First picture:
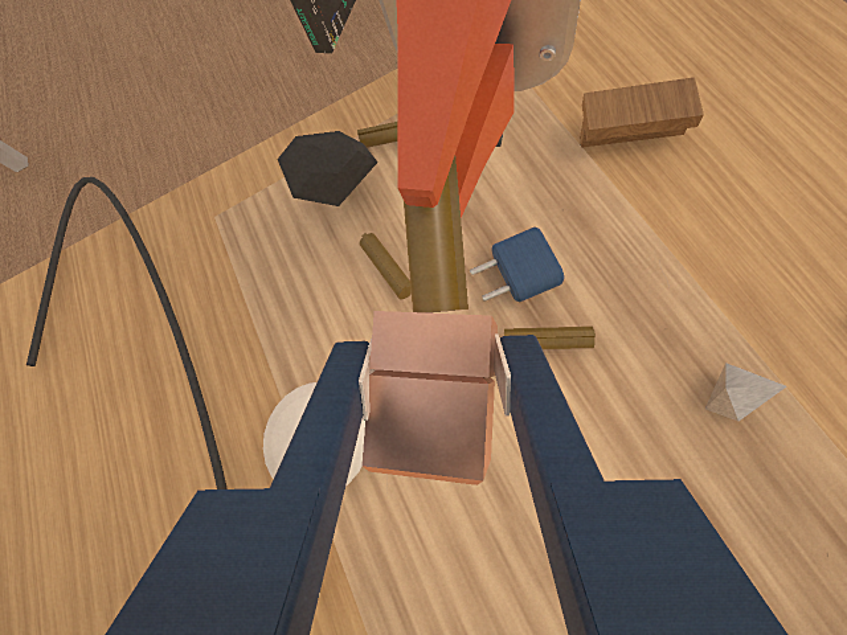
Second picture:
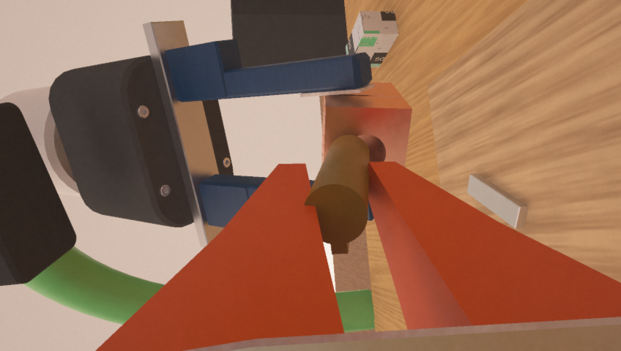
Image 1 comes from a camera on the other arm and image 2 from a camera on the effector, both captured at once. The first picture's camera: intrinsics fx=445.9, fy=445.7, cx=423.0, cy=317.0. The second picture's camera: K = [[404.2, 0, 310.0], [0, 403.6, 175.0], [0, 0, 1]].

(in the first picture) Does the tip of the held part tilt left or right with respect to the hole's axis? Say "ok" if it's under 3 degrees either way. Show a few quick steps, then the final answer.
Tip at [436, 311]
20 mm back along its center line: [430, 236]
If it were straight, that would be at [441, 238]
The difference has a component of 11.1 px left
At about 3.76 px/mm, that's 11.1 / 3.76 = 3.0 mm
Its tail end leans asin(3.0 / 20) = 9° that way, so its tip points right
So: right
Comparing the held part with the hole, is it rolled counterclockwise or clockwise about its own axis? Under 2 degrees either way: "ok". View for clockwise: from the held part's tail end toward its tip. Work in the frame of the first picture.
counterclockwise
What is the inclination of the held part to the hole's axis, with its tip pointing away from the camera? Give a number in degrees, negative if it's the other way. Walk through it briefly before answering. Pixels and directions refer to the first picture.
Tip at [436, 311]
20 mm back along its center line: [430, 236]
If it were straight, that would be at [441, 238]
The difference has a component of 2.2 px toward the camera
At about 1.06 px/mm, that's 2.2 / 1.06 = 2.1 mm
Its tail end leans asin(2.1 / 20) = 6° that way, so its tip points away from the camera
So: 6
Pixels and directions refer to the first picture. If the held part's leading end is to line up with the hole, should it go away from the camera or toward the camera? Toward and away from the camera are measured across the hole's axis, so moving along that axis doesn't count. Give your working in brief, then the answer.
The first picture: tip at [436, 311], hole at [440, 318]
The second picture: tip at [348, 154], hole at [365, 154]
Let g be the gap along the axis, d the offset away from the first picture's camera, and s the offset to the right in the first picture
s ≈ -1.1 mm
In the first picture it looks 1.8 mm out along the axis: 0.99 g - 0.1 d = 1.8
In the second picture it looks -4.8 mm across the axis (right is positive): 0.99 d - 0.14 s = -4.8
Solving: g = 1.3 mm, d = -5.0 mm
So: away
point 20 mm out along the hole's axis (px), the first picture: [444, 247]
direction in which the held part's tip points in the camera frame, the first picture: [0.08, 1.00, 0.00]
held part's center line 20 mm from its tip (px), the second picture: [344, 173]
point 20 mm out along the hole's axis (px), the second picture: [372, 181]
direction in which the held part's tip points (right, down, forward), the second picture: [0.14, -0.29, 0.95]
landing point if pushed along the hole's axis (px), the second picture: [348, 153]
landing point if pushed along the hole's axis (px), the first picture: [436, 316]
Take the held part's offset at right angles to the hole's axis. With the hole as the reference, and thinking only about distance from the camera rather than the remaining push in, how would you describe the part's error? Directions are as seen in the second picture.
Closer to the camera than the target
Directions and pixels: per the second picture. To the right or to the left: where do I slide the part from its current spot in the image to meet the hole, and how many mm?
To the right, 4.9 mm
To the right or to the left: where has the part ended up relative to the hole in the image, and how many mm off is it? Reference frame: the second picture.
To the left, 4.9 mm
